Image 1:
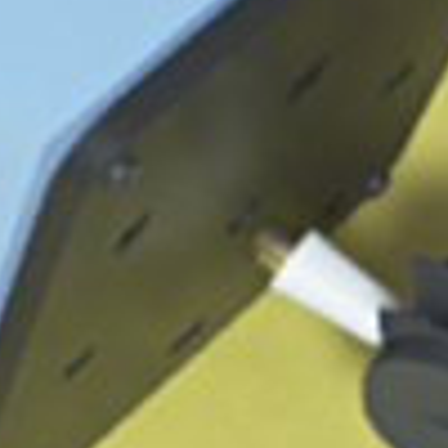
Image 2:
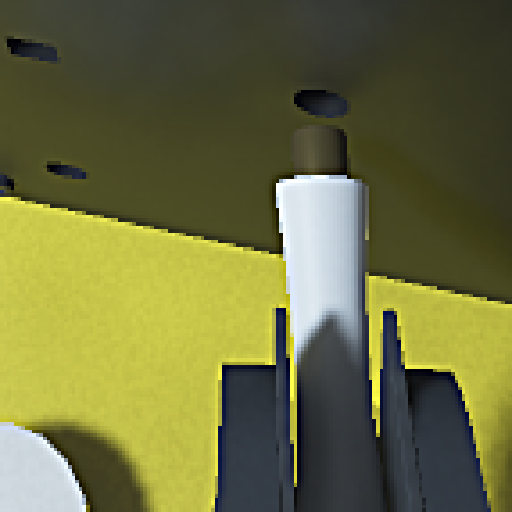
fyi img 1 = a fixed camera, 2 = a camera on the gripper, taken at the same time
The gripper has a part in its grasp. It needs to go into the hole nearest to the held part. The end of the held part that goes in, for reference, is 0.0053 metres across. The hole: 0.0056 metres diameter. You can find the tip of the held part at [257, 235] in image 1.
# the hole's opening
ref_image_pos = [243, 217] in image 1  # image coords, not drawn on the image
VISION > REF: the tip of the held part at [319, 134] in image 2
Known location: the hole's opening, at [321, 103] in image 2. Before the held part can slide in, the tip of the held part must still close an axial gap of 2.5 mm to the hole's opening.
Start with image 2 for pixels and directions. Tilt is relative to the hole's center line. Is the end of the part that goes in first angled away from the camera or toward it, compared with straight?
toward
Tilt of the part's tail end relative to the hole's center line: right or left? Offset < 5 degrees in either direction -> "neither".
Right
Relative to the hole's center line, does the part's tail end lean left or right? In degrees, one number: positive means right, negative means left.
+10
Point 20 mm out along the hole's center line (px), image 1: [375, 324]
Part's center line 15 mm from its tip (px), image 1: [364, 307]
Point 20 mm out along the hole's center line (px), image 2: [296, 334]
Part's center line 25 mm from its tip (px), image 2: [337, 461]
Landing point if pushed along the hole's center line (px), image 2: [321, 109]
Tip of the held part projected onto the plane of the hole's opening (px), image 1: [241, 222]
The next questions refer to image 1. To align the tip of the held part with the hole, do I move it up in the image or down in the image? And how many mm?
Up, 0.6 mm
